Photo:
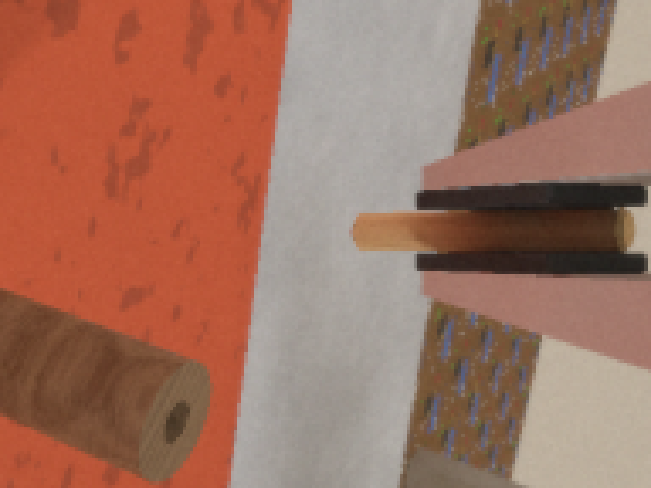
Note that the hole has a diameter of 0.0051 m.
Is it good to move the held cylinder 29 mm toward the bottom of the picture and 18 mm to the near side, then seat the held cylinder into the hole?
No. Swing the held cylinder's tail end 12° toward the bottom of the picture and 17° to the far side, pivoting on its tip. Then make that move, and push it straight in.

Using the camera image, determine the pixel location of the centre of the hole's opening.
(176, 422)

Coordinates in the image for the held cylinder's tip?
(359, 232)

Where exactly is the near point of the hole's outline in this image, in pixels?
(166, 421)

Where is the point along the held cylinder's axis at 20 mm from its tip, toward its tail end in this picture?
(503, 231)

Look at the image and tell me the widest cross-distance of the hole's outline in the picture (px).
46 px

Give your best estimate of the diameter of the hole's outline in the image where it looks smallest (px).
20 px

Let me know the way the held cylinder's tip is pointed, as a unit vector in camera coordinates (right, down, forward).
[-0.78, 0.00, 0.63]

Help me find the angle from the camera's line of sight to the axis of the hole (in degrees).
64°

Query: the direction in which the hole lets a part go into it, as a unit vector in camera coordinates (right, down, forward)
[-0.87, -0.26, 0.42]

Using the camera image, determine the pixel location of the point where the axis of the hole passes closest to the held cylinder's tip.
(229, 443)

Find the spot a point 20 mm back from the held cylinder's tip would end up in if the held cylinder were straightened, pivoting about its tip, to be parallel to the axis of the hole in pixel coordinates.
(510, 275)

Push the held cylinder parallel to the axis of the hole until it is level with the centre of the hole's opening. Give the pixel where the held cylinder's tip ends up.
(311, 218)
